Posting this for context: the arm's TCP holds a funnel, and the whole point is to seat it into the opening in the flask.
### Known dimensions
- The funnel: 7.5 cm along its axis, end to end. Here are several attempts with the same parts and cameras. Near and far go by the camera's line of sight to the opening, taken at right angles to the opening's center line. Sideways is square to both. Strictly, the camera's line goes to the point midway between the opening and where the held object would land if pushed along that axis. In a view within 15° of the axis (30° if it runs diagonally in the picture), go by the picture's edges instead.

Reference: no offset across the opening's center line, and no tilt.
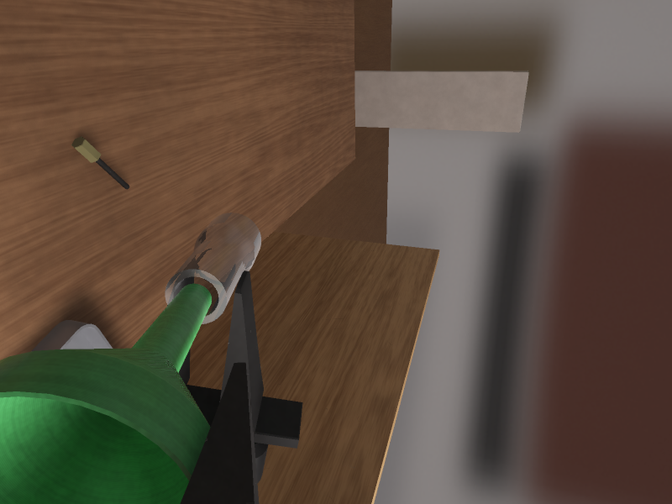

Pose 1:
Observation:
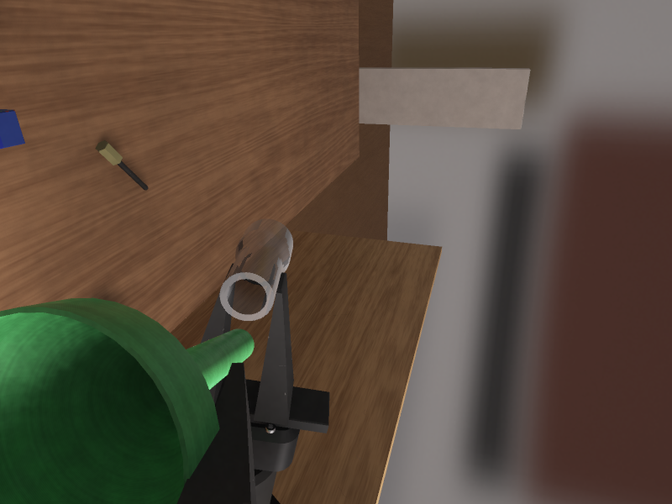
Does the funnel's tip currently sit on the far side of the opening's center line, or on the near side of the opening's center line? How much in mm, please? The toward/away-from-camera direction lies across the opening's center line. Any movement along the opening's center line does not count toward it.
far side, 6.0 mm
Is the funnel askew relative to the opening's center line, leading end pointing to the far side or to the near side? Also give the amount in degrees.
far side, 14°
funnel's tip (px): [238, 344]
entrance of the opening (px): [246, 297]
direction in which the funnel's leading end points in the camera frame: [0.14, -0.03, 0.99]

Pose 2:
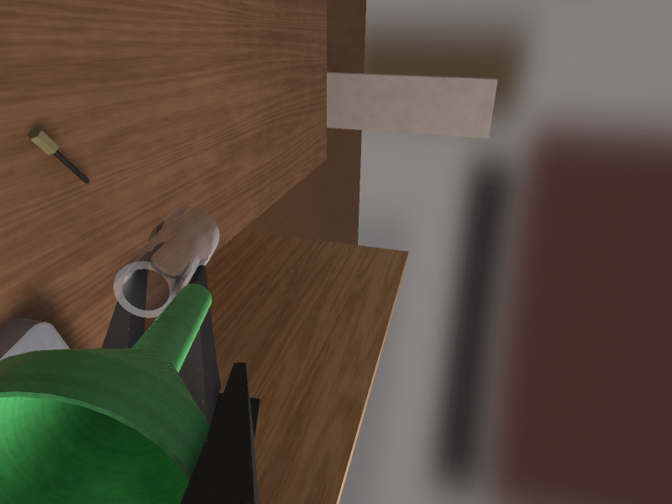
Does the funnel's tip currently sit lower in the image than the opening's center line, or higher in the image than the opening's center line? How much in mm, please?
lower, 3.1 mm
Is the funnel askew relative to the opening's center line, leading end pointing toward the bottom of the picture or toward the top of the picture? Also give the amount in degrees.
0°
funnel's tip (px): [195, 298]
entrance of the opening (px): [146, 290]
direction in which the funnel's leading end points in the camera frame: [-0.03, -0.34, 0.94]

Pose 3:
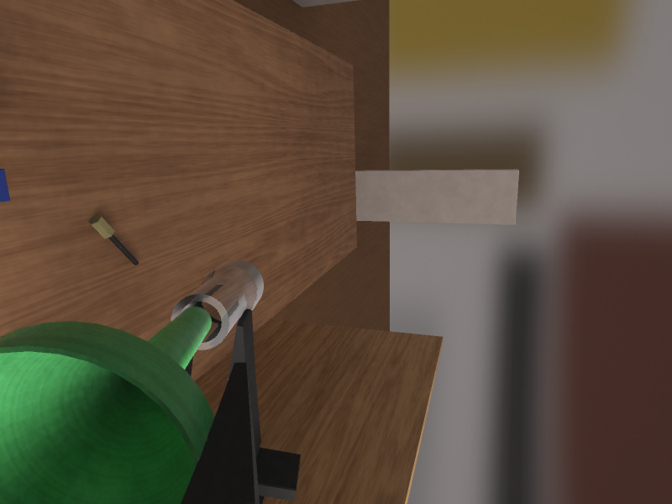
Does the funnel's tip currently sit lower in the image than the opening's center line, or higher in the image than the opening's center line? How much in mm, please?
higher, 1.8 mm
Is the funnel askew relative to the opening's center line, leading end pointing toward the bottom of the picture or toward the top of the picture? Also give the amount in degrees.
up, 3°
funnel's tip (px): [195, 321]
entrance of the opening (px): [200, 322]
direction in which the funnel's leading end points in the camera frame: [-0.04, -0.18, 0.98]

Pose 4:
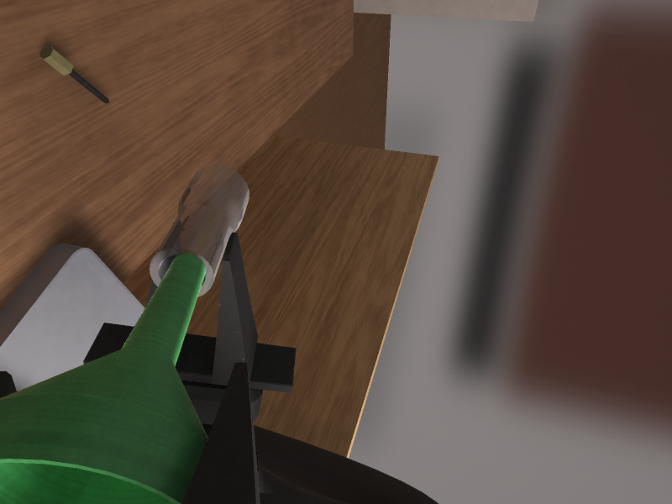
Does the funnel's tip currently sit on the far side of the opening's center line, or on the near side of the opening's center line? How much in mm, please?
near side, 3.6 mm
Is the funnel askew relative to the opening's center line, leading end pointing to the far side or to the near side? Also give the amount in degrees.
0°
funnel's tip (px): [189, 267]
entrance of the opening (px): [182, 274]
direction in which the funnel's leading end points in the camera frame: [-0.04, -0.54, 0.84]

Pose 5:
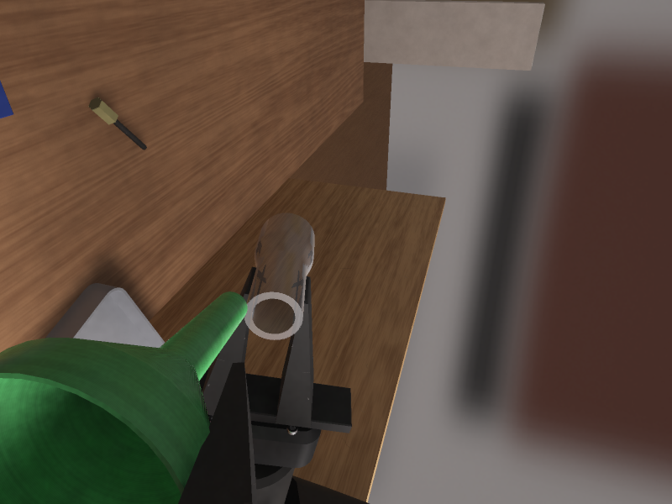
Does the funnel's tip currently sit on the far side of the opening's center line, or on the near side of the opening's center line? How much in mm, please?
near side, 2.3 mm
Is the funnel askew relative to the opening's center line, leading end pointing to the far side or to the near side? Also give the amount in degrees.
far side, 8°
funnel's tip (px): [231, 306]
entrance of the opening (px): [273, 316]
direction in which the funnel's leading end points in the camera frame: [0.12, -0.28, 0.95]

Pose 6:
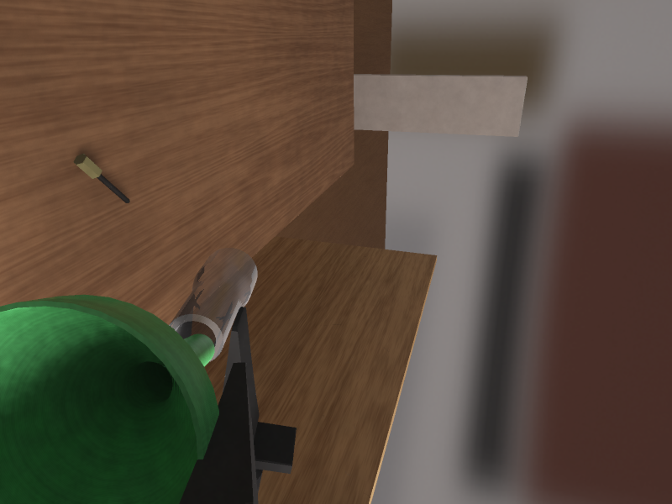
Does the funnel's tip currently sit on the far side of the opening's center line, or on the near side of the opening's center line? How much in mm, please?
near side, 1.8 mm
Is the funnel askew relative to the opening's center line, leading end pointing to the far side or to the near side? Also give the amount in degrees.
far side, 17°
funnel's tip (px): [198, 349]
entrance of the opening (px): [194, 339]
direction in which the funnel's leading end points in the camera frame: [-0.03, 0.00, 1.00]

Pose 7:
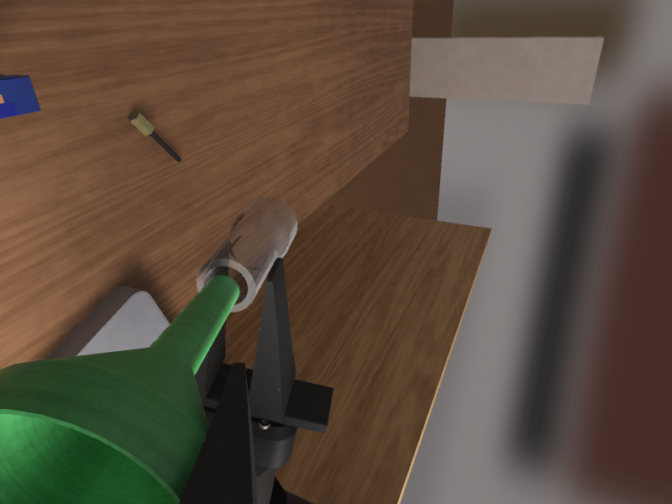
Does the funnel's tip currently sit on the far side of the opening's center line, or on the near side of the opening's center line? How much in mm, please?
near side, 0.3 mm
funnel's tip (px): [223, 289]
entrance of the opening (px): [225, 286]
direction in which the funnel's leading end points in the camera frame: [0.09, -0.40, 0.91]
